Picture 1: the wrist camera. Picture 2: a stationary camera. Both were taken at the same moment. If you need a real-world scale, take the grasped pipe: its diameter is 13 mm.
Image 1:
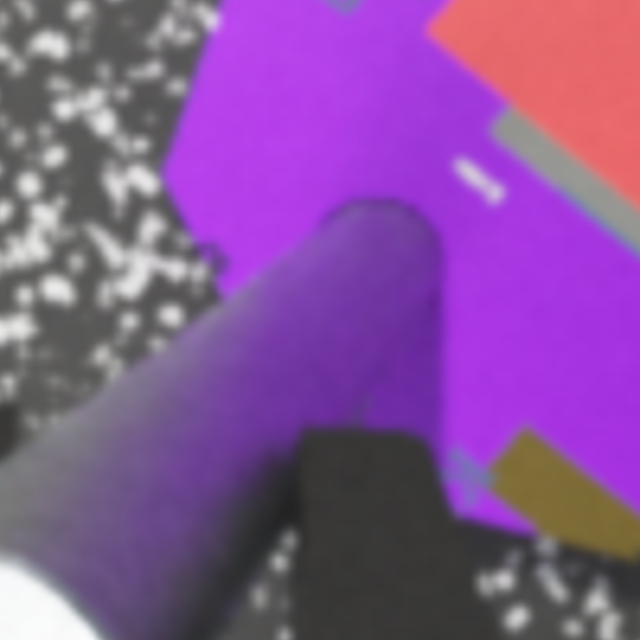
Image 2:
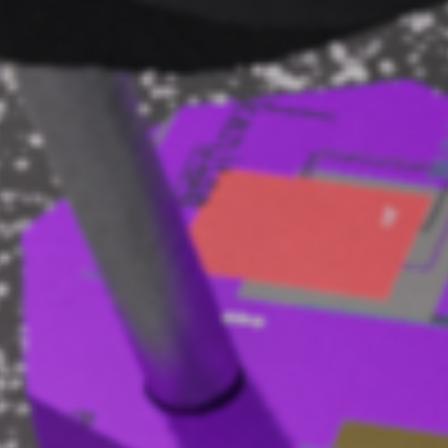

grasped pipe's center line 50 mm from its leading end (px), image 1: (294, 356)
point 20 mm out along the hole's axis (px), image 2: (175, 272)
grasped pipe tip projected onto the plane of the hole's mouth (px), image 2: (194, 380)
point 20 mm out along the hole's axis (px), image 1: (385, 283)
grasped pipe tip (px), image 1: (376, 266)
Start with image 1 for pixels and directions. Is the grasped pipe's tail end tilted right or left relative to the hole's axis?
left
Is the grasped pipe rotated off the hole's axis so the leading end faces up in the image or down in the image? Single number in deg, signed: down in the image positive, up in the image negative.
-3
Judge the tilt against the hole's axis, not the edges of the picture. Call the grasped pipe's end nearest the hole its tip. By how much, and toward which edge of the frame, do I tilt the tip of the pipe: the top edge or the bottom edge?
3° toward the bottom edge
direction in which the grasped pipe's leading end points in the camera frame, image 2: [0.11, 0.64, 0.76]
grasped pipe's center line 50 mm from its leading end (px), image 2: (88, 119)
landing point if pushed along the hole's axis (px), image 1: (374, 264)
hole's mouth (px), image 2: (195, 381)
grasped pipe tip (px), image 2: (192, 368)
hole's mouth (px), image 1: (374, 266)
